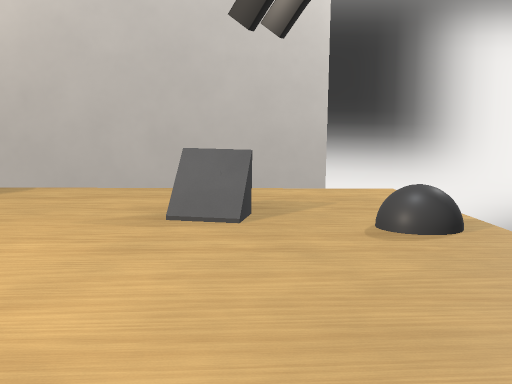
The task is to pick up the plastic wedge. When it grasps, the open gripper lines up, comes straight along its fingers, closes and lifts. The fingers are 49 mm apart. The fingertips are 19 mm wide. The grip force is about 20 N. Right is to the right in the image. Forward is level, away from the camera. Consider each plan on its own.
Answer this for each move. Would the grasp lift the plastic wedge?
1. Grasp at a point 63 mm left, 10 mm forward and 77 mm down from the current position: No
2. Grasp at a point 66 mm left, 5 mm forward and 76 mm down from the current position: No
